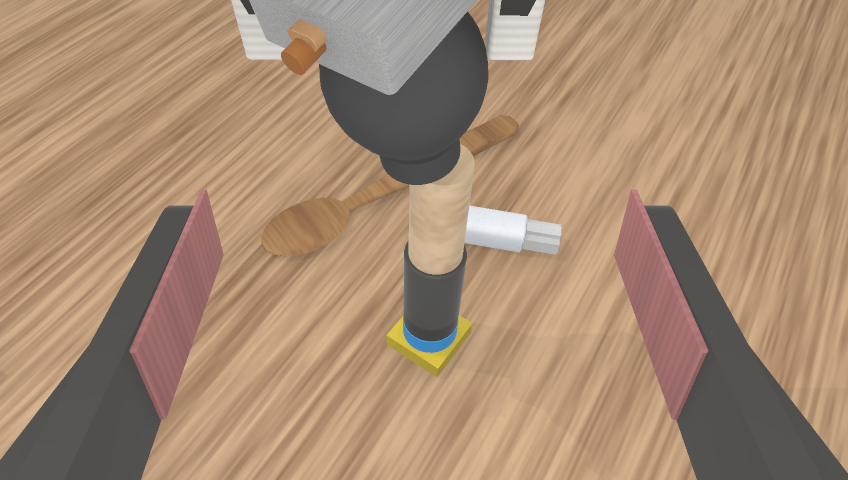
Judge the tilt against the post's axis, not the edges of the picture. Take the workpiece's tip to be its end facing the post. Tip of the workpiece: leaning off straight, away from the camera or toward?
Away
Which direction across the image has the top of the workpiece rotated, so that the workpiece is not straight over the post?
Left
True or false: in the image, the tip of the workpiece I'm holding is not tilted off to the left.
True
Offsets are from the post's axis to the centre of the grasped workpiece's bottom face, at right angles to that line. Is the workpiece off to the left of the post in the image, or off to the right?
It's off to the left.
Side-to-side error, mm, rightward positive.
-6.1 mm
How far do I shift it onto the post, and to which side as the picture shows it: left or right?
6.1 mm to the right
